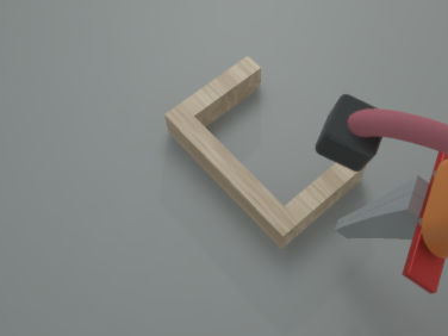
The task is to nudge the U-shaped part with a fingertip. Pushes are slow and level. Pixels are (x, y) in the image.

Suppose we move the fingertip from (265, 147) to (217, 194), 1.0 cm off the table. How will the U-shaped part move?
It slides along with almost no turn.
